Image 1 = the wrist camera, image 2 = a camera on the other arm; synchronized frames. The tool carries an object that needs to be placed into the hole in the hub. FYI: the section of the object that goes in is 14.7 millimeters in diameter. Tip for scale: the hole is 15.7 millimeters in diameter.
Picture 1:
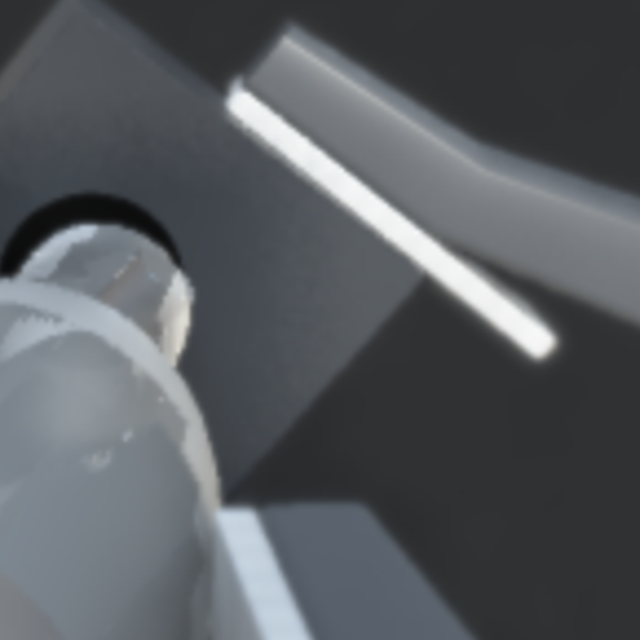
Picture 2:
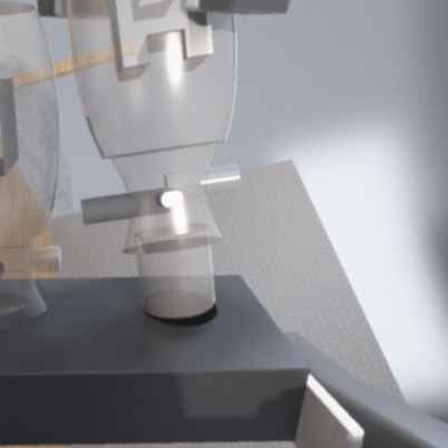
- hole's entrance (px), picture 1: (90, 282)
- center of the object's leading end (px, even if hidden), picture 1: (103, 306)
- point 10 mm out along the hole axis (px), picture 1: (94, 319)
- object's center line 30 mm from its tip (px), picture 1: (30, 437)
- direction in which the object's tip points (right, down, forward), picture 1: [0.27, -0.26, 0.93]
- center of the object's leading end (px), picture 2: (178, 304)
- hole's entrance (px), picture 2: (179, 306)
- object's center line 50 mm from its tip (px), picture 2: (151, 45)
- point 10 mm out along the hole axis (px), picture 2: (182, 263)
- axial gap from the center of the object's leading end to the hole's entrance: 2 mm
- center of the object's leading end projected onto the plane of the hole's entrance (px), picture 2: (178, 311)
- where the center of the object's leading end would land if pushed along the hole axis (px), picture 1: (102, 300)
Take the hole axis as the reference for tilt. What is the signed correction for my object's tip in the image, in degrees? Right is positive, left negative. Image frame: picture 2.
-9°
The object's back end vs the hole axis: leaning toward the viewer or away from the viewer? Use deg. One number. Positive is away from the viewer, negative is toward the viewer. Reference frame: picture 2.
7
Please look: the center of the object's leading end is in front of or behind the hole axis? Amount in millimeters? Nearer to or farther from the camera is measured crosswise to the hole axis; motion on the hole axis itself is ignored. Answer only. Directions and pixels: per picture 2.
in front, 2 mm
